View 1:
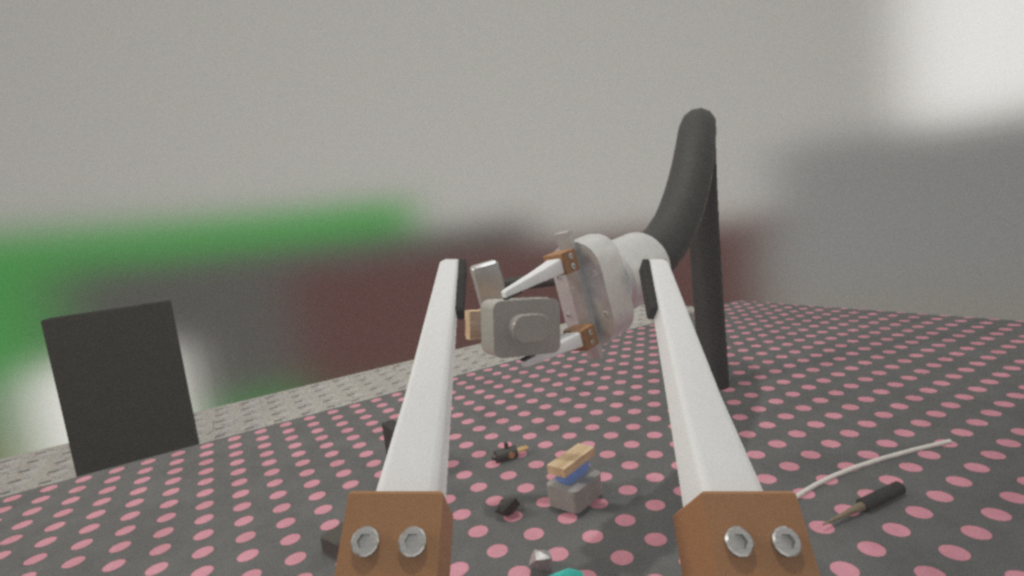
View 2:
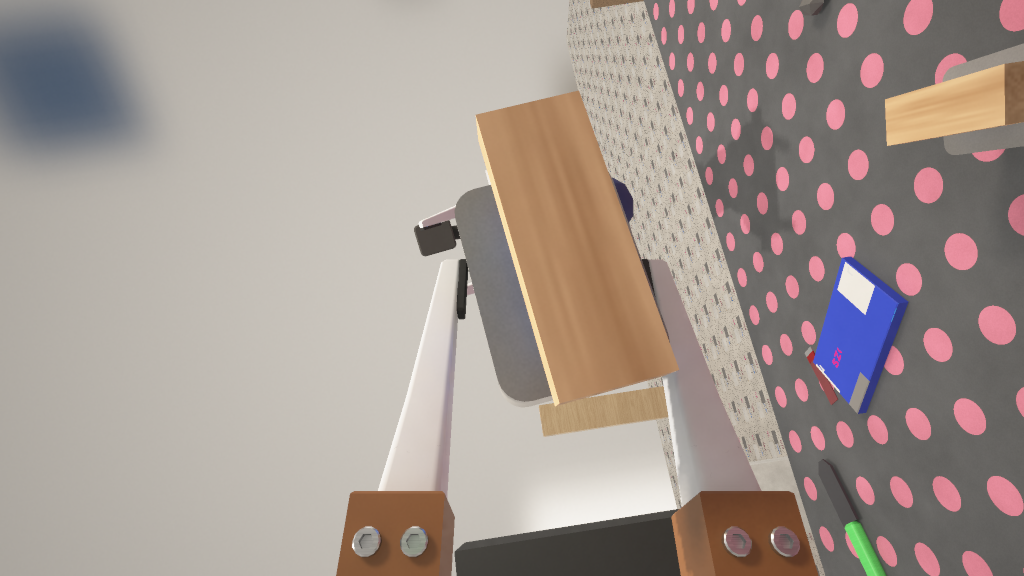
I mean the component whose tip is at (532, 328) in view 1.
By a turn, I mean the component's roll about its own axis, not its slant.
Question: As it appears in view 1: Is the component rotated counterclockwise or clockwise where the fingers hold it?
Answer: Clockwise
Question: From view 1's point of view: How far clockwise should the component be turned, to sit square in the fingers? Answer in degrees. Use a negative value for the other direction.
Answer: -15
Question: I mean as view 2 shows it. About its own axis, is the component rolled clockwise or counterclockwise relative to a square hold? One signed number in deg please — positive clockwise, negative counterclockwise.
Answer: -15
